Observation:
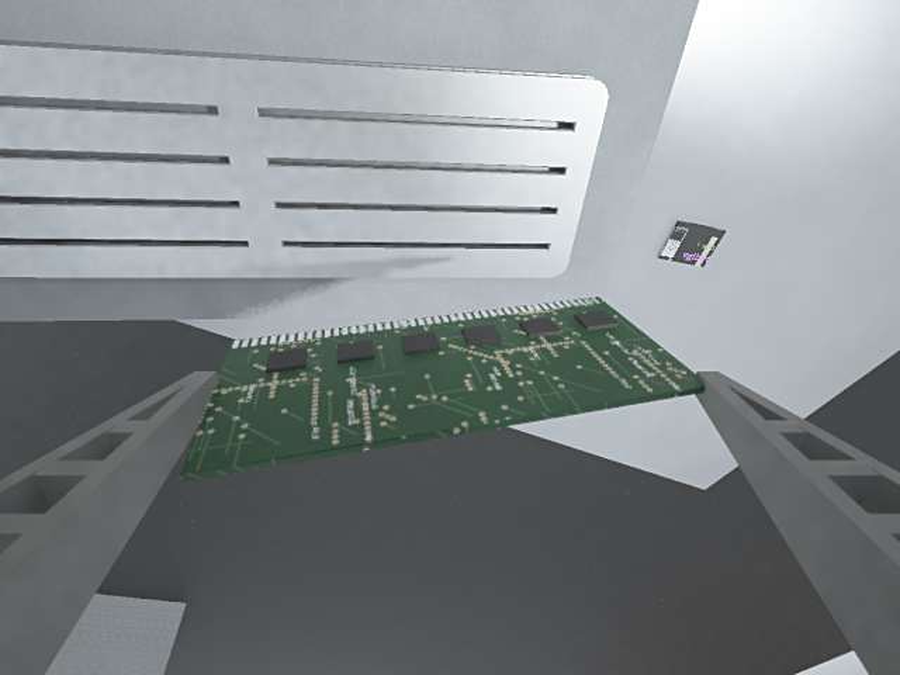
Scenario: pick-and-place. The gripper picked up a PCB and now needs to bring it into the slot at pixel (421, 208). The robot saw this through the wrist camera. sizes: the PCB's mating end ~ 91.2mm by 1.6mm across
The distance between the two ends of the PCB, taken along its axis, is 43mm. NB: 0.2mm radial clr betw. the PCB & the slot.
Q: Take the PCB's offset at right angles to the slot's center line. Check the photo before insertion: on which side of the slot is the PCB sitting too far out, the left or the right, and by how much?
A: The left, 1.6 mm

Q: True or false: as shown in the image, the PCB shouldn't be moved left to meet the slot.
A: True

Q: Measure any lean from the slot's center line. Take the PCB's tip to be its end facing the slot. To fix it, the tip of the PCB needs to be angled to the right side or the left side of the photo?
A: It needs to be angled to the right side.

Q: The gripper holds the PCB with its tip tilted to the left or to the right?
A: The tip is tilted to the left.

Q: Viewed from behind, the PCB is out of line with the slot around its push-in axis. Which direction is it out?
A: Counterclockwise

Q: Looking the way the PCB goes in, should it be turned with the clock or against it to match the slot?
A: With it

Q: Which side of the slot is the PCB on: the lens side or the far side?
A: the far side

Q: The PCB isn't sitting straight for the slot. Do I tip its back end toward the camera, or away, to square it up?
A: Away
